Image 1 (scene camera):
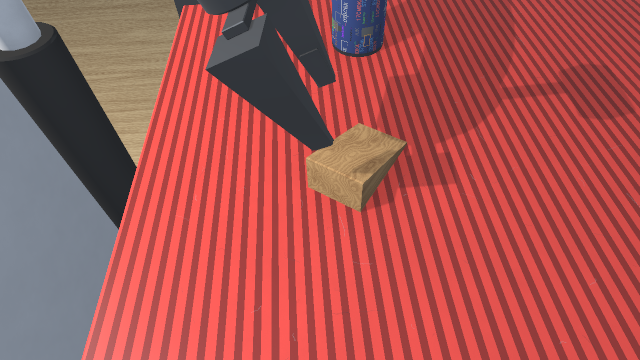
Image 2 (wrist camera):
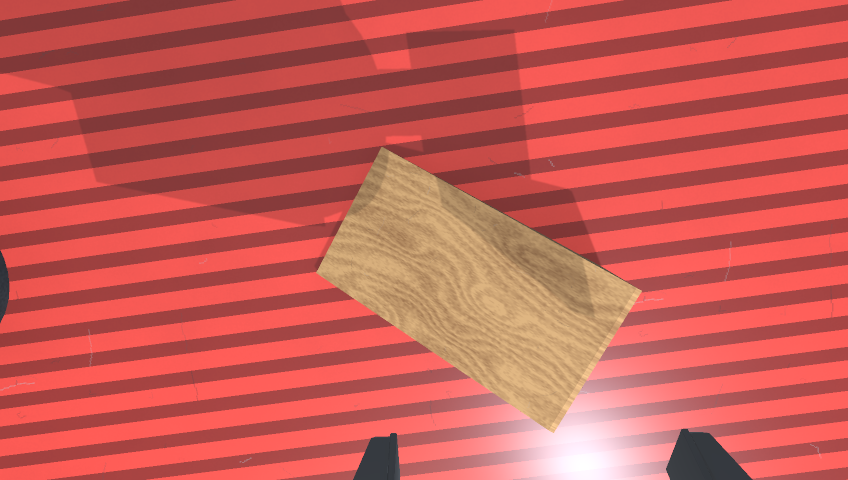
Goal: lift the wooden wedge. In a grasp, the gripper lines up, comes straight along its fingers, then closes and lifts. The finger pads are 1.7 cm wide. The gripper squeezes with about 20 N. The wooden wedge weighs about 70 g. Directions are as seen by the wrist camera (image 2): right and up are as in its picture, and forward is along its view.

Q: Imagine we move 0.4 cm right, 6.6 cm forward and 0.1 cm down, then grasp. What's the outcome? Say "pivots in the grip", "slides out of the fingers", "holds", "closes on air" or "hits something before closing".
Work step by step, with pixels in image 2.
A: Open fingertips: (417, 385) and (599, 382)
Their height above the table: 1.4 cm
Way in: clear.
The fingers overlap it by 2.6 cm from their tips.
They meet a corner or a slope.
That's too steep for friction to hold.
Answer: slides out of the fingers

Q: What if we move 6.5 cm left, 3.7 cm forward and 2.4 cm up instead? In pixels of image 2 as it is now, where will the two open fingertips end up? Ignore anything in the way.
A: (202, 330) and (415, 326)

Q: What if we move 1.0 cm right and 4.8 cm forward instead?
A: (434, 395) and (634, 392)
